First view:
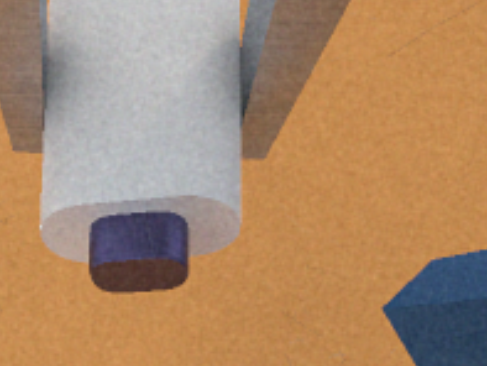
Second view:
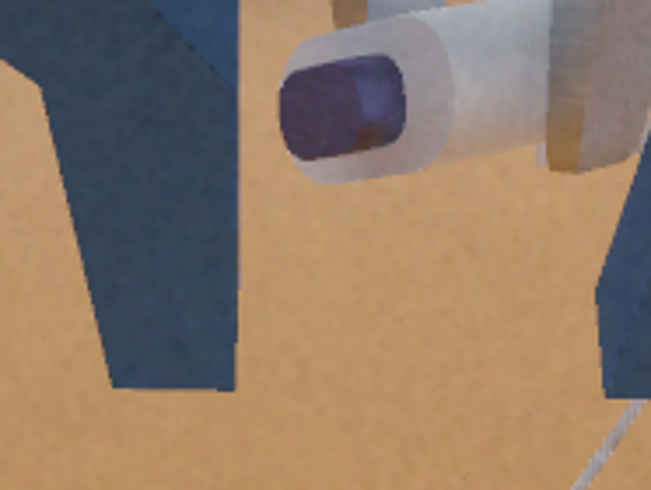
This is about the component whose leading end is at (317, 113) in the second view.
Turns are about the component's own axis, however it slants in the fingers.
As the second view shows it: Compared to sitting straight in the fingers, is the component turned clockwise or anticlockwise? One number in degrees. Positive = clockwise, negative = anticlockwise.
-12
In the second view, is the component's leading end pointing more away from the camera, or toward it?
toward
